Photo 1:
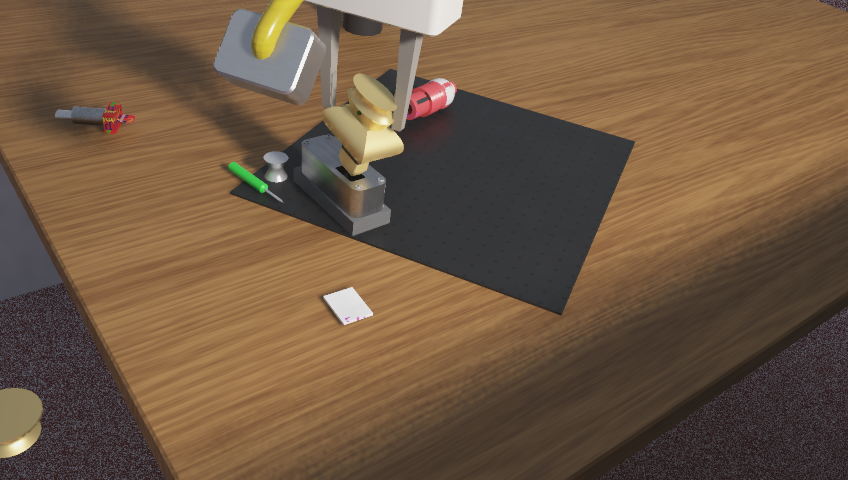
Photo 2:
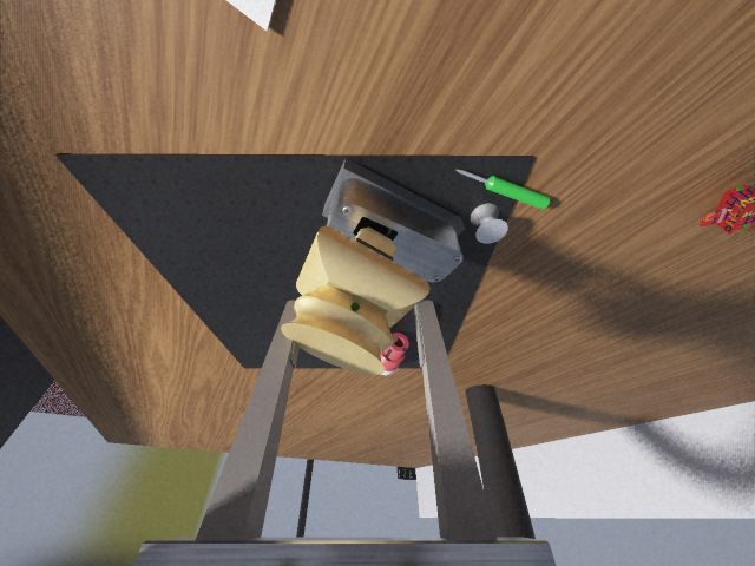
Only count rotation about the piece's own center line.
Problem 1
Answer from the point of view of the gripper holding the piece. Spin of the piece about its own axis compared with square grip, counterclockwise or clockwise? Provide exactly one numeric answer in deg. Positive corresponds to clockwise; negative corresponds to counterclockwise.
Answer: +27
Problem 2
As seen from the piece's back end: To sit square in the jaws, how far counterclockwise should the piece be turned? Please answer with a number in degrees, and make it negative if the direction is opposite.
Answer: +27
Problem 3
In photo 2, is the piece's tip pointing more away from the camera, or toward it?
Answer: away
